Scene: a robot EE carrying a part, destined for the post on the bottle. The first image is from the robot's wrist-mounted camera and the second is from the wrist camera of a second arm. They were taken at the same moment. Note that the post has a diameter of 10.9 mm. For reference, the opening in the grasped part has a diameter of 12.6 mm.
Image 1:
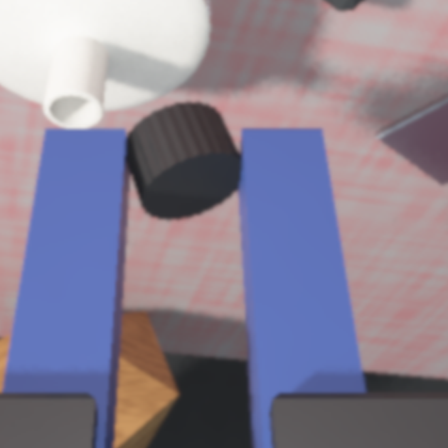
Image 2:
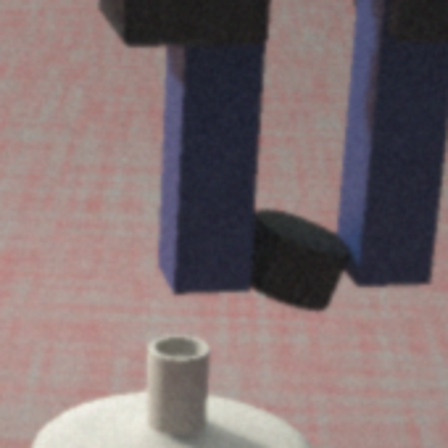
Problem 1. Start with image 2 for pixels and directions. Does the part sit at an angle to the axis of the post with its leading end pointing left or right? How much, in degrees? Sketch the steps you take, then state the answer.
Leading end at (280, 287)
10 mm back along its center line: (302, 236)
If it were straight, that would be at (284, 234)
The difference has a component of 17.9 px right
At about 5.72 px/mm, that's 17.9 / 5.72 = 3.1 mm
Its tail end leans asin(3.1 / 10) = 18° that way, so its leading end points left
Final answer: Left, 18 deg
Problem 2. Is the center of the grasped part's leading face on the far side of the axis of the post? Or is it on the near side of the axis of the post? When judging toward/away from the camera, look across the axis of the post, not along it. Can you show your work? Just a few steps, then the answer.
Image 2: leading end at (280, 287), post at (179, 347)
Image 1: leading end at (173, 136), post at (73, 111)
Let g be the gap along the axis, d the offset away from image 2's camera, and s the offset to the right in image 2
s ≈ 17.2 mm
In image 2 it looks 11.5 mm out along the axis: 0.92 g + 0.4 d - 0.01 s = 11.5
In image 1 it looks 2.3 mm out along the axis: 0.78 g - 0.63 d + 0.04 s = 2.3
Solving: g = 9.0 mm, d = 8.5 mm
Final answer: Far side
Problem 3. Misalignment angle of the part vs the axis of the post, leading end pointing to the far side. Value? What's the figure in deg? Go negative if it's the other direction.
-4
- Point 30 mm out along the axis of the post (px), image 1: (54, 257)
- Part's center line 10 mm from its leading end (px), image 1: (192, 183)
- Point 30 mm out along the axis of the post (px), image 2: (187, 184)
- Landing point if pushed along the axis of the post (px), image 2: (276, 334)
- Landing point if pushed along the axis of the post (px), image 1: (174, 97)
